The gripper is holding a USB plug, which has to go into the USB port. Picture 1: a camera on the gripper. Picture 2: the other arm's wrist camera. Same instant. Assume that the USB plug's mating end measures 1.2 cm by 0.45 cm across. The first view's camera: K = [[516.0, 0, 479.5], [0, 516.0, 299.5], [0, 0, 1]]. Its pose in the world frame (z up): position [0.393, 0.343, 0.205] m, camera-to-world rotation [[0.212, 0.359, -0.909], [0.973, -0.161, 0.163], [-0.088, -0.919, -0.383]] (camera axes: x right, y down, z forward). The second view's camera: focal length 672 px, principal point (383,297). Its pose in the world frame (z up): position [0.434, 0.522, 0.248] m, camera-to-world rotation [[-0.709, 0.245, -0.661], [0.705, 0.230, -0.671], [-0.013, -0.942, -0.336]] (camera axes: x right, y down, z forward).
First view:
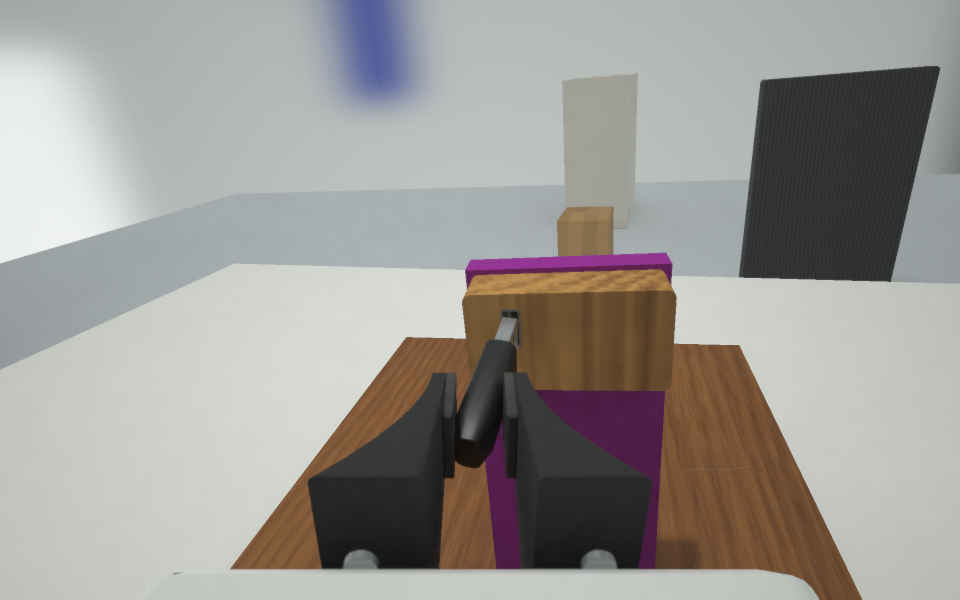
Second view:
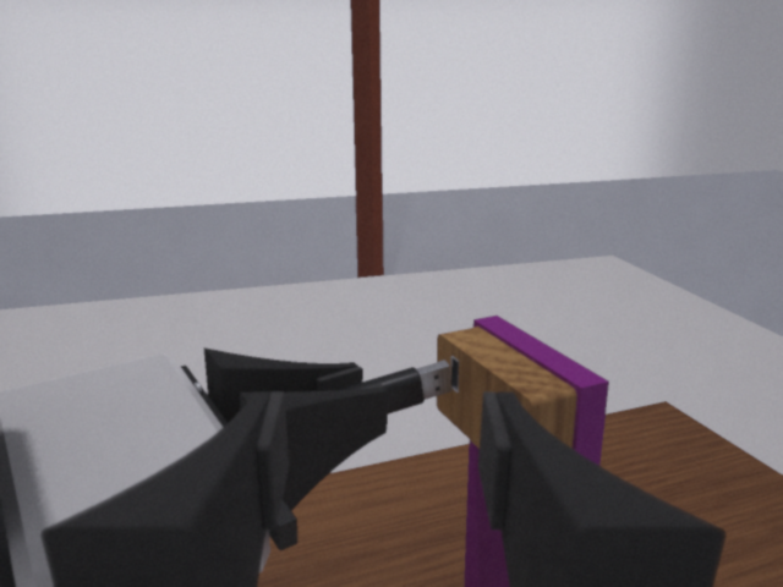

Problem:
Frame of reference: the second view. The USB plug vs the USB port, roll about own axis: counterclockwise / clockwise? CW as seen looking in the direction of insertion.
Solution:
Clockwise
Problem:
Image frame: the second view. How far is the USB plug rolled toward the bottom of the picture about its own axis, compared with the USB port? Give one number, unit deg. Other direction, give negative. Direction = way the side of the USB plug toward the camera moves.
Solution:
5
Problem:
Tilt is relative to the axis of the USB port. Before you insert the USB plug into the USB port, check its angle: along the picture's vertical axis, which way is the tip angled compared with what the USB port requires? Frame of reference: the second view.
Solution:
Up
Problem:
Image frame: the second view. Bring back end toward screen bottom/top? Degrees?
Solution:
Toward screen top, 5°
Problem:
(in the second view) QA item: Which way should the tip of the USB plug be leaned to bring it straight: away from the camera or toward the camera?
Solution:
The tip should be leaned 11° away from the camera.
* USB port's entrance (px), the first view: (511,329)
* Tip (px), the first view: (510,333)
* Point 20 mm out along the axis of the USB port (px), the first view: (504,362)
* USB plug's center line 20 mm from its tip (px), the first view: (494,376)
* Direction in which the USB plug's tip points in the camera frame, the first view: [0.26, -0.54, 0.80]
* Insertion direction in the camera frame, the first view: [0.15, -0.39, 0.91]
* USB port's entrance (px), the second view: (454,374)
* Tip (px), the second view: (448,375)
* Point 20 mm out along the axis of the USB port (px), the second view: (407,384)
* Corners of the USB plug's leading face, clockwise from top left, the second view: (445,359), (449,365), (452,391), (448,385)
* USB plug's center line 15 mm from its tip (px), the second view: (411,387)
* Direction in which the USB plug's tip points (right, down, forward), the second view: [0.94, -0.26, 0.21]
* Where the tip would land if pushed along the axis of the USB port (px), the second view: (454,374)
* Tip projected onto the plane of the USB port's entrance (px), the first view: (511,329)
